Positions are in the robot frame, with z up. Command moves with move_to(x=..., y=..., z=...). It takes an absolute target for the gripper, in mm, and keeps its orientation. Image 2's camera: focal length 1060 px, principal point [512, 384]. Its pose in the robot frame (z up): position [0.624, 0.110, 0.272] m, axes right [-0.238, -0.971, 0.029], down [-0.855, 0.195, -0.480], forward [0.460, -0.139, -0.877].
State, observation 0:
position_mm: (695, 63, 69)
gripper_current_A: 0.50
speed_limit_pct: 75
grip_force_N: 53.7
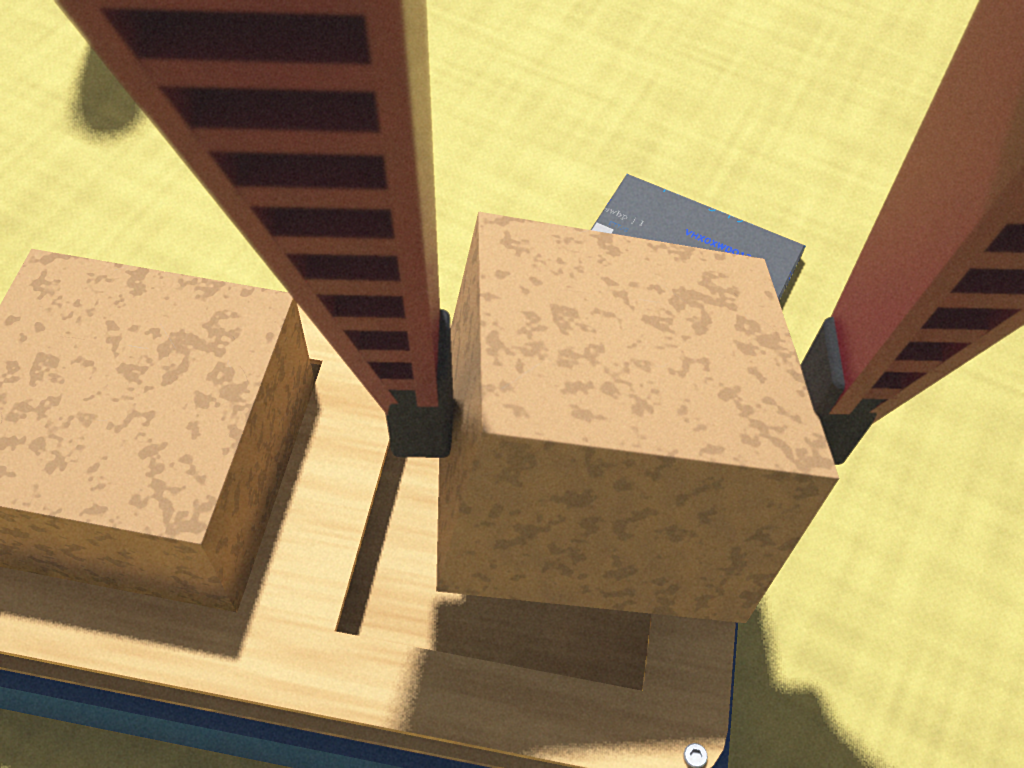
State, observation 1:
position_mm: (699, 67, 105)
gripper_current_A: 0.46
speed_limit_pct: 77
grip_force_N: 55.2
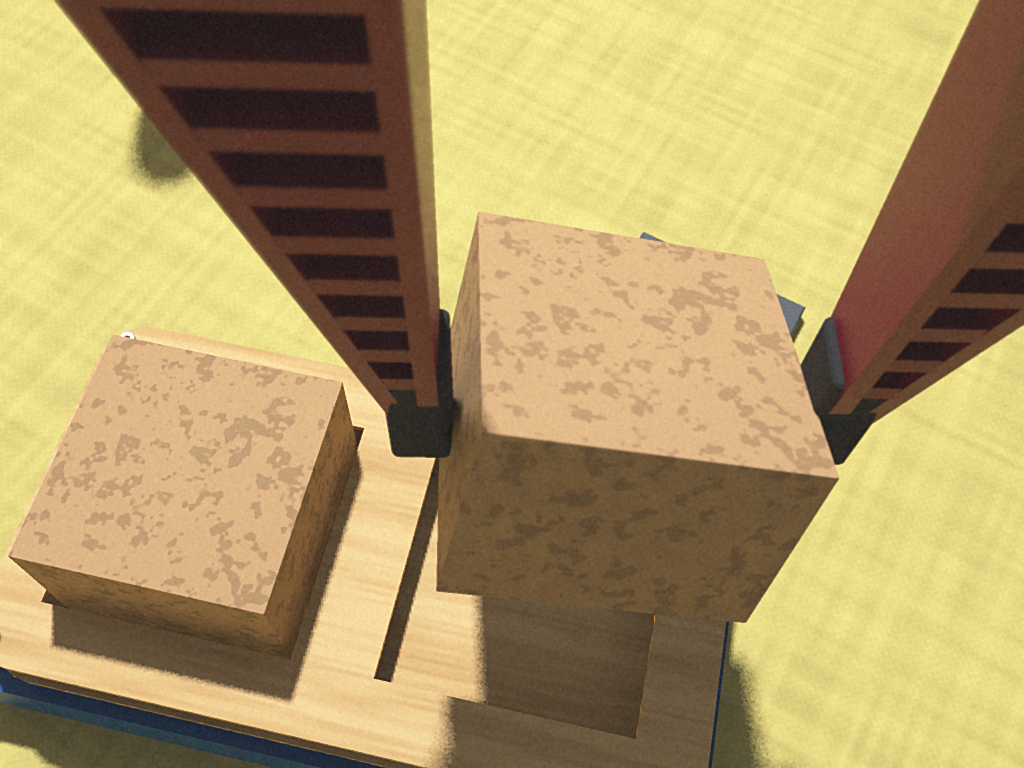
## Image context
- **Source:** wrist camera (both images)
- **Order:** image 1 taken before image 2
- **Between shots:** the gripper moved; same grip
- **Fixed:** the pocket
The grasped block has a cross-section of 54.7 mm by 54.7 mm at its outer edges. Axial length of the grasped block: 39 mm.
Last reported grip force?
55.2 N
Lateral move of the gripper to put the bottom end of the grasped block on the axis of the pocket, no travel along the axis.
move_to(x=699, y=74, z=105)
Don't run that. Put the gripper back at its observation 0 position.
move_to(x=695, y=63, z=69)
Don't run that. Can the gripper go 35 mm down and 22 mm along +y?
move_to(x=699, y=89, z=70)
